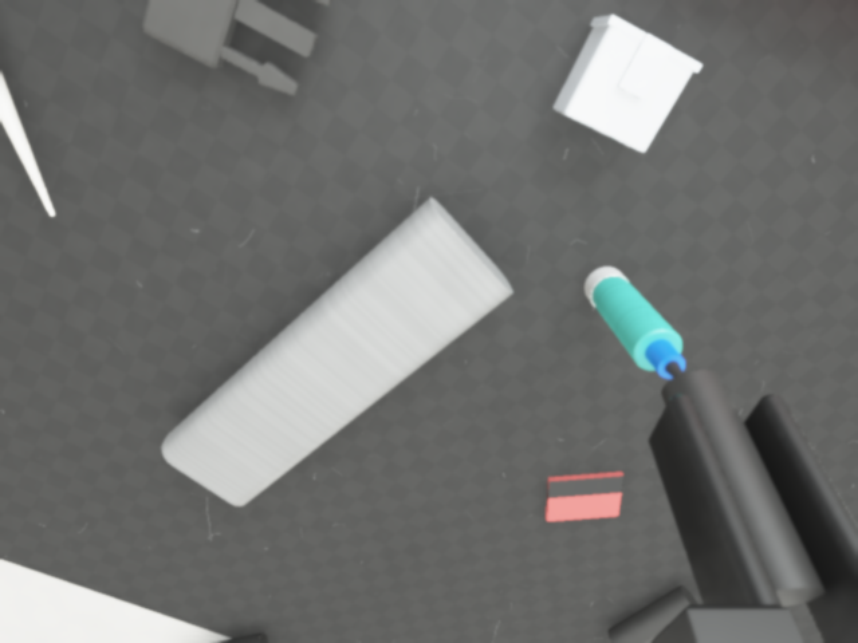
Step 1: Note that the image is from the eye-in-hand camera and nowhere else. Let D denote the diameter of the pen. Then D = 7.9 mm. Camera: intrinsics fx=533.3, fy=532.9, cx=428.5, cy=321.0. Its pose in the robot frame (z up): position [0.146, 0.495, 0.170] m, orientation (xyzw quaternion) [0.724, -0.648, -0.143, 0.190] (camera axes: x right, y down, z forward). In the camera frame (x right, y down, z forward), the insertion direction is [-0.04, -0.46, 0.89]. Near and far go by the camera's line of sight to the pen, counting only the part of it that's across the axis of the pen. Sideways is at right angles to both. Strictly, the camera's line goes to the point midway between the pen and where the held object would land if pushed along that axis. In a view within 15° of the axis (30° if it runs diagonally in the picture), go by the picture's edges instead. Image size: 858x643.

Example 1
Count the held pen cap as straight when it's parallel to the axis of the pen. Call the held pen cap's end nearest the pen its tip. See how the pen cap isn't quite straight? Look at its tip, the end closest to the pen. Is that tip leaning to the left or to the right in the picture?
Right
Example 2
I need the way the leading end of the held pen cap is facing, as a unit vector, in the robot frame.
[0.36, 0.04, -0.93]
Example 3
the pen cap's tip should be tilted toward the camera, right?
no
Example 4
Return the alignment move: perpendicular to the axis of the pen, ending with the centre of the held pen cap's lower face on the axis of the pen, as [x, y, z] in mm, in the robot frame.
[-4.0, -3.8, 0.0]
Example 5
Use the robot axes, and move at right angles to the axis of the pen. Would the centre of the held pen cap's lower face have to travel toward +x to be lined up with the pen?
No
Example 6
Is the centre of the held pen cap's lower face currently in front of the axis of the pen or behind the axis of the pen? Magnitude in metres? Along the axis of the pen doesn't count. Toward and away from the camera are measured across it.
0.0055 m in front
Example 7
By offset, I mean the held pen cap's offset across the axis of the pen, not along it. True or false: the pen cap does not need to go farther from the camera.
False
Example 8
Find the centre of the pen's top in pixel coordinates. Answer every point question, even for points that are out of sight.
(681, 378)
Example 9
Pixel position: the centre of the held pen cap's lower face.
(690, 385)
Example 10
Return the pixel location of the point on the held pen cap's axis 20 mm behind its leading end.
(724, 465)
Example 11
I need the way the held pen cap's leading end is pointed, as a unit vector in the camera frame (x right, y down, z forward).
[-0.03, -0.75, 0.66]
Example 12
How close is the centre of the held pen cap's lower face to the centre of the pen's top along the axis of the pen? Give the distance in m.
0.0097 m
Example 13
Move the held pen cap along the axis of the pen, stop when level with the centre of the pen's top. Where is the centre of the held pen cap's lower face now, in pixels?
(671, 363)
